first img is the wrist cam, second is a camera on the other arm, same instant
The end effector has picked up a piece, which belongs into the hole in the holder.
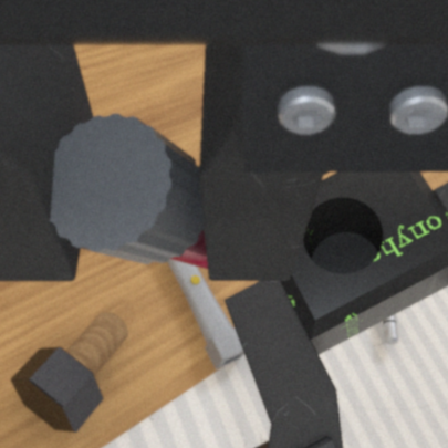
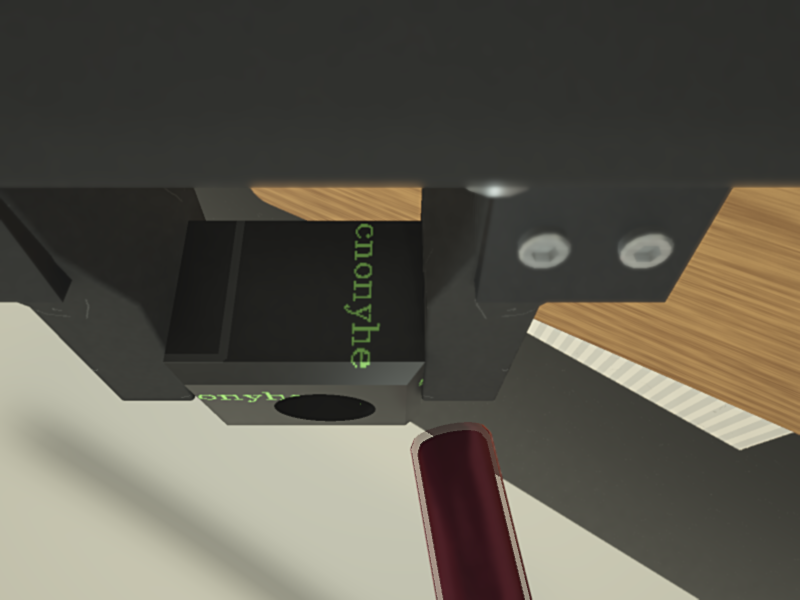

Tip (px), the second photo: [449, 435]
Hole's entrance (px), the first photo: [342, 234]
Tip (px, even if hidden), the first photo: [230, 239]
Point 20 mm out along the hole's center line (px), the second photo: [315, 582]

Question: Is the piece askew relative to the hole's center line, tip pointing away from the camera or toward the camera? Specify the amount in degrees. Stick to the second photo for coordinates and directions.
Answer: Away, 5°

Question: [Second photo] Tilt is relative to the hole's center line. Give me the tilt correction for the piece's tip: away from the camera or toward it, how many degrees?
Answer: Toward the camera, 5°

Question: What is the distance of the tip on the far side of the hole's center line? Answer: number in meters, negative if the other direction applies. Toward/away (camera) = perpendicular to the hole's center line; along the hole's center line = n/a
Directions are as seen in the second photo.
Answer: 0.0072
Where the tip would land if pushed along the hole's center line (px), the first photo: [232, 242]

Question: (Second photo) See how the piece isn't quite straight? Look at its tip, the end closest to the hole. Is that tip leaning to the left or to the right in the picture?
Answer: Left

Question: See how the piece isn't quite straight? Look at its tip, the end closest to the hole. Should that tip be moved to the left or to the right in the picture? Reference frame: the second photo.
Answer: Right
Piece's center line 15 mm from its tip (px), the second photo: [473, 551]

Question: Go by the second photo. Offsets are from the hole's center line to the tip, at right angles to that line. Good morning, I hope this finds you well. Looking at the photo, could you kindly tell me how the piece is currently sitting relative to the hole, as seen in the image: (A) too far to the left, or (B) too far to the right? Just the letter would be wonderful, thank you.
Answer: B
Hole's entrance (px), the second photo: [325, 408]
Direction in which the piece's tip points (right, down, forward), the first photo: [0.26, 0.23, 0.94]
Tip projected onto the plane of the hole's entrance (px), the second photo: [449, 423]
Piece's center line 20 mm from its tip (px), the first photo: [188, 219]
